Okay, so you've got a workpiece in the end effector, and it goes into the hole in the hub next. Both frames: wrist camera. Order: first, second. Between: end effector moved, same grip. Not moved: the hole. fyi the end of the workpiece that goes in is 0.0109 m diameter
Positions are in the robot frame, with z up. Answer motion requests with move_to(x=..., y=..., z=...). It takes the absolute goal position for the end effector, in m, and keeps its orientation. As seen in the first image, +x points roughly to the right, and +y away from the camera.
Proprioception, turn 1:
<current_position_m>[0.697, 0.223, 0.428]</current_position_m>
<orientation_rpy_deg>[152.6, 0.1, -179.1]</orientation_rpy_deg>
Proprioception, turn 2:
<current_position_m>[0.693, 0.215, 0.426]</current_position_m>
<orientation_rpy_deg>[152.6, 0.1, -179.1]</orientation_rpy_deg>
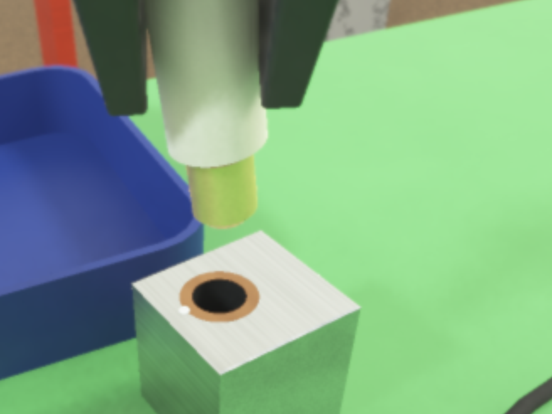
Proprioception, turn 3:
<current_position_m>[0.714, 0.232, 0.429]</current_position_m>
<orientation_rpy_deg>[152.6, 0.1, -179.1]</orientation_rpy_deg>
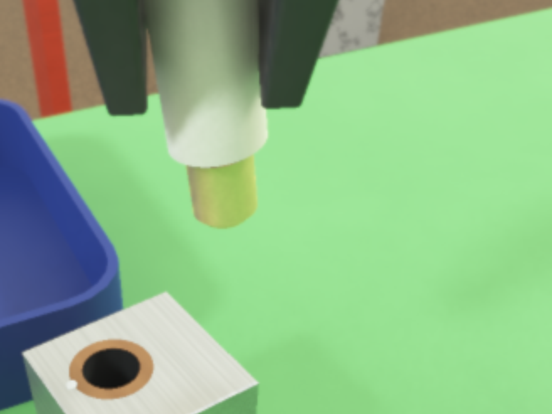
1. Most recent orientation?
[152.6, 0.1, -179.1]

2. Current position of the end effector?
[0.714, 0.232, 0.429]
